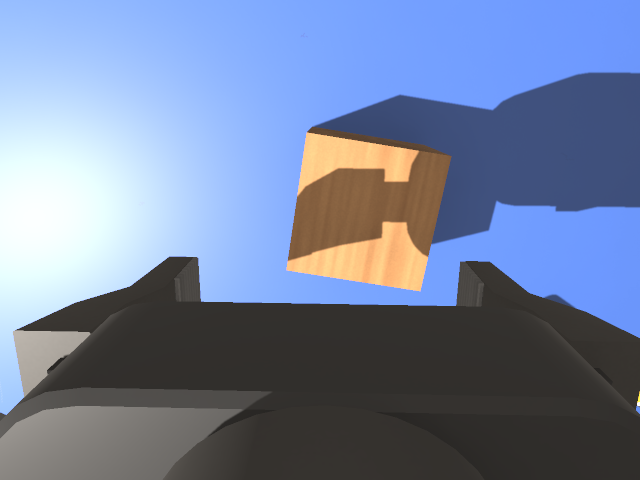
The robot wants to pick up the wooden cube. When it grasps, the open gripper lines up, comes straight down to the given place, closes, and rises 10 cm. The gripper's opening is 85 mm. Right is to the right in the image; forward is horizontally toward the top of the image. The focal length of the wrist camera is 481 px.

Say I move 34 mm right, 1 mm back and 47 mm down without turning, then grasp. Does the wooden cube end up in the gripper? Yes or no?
No
